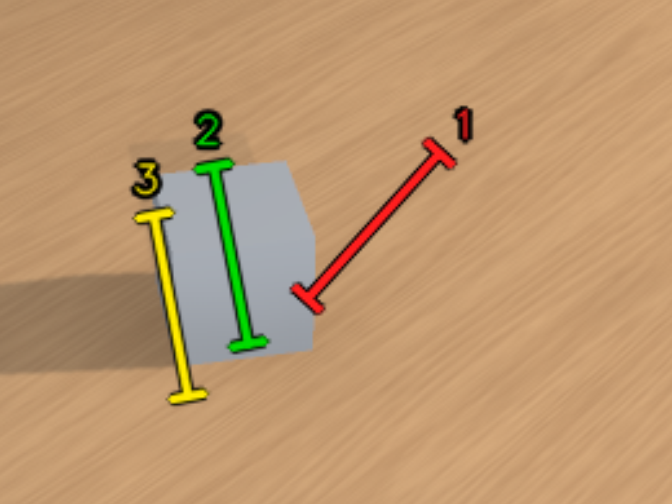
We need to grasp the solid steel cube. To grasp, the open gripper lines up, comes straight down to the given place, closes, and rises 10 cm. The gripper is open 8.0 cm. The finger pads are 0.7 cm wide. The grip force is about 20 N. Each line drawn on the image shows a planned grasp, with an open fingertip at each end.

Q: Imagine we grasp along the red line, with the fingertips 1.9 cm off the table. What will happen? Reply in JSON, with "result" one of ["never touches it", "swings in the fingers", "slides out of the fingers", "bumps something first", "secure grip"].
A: {"result": "bumps something first"}
